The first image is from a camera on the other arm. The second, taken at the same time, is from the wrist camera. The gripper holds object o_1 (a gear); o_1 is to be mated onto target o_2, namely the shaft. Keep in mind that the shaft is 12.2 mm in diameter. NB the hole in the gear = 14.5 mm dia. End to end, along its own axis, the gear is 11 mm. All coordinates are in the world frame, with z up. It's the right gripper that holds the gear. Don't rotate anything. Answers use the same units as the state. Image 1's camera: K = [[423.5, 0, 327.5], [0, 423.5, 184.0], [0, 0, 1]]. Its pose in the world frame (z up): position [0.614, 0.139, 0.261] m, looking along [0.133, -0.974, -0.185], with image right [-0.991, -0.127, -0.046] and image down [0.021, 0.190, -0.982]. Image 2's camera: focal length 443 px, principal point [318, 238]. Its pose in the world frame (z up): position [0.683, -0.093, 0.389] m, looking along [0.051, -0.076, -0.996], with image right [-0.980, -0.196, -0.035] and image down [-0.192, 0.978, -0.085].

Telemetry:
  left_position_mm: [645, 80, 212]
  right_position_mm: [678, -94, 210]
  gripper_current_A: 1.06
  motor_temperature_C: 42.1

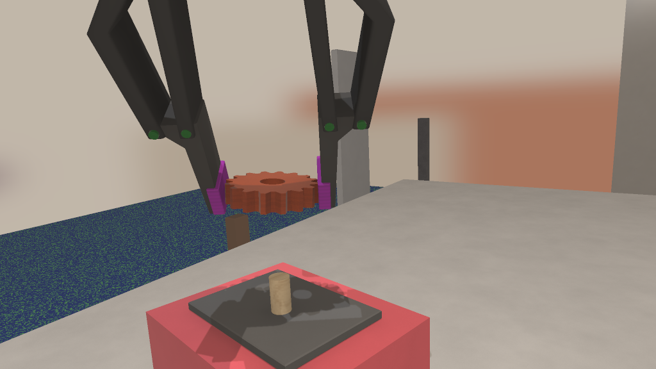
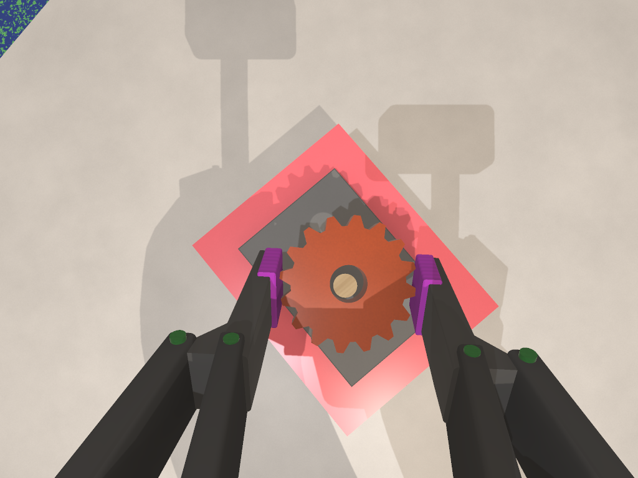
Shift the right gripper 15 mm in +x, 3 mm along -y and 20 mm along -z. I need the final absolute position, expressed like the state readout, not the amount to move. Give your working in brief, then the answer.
Now at [678, -94, 210]
Move by [15, -3, -20]
x: 678 + 15 = 693
y: -94 - 3 = -97
z: 210 - 20 = 190
Final answer: [693, -97, 190]
